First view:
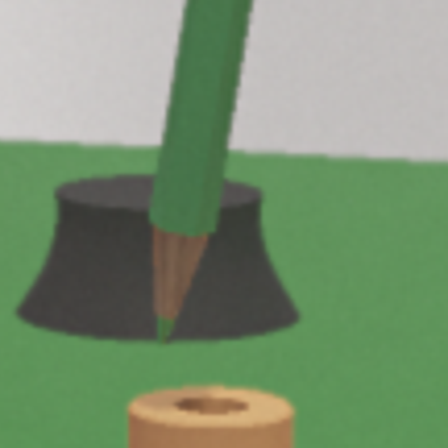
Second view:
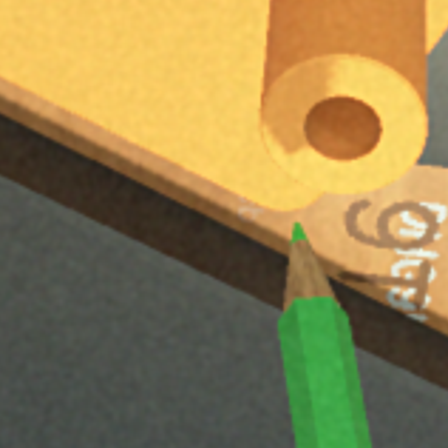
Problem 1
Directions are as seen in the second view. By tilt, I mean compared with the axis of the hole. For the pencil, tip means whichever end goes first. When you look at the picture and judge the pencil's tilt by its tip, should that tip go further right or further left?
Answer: The tip should go further right.
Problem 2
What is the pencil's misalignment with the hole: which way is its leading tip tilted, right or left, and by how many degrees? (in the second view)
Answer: Left, 9 degrees
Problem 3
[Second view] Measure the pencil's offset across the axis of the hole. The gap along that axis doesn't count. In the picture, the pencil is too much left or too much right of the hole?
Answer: Too much left
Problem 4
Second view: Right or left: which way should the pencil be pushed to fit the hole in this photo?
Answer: It should be pushed to the right.
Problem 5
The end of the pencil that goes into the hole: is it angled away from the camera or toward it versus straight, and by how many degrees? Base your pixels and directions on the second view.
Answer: Toward the camera, 5°
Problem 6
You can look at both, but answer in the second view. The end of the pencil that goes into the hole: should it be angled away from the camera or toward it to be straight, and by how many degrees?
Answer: Away from the camera, 5°
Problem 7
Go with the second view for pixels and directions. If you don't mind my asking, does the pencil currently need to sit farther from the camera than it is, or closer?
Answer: closer
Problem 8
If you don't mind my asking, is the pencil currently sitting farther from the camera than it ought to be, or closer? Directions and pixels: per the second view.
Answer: farther
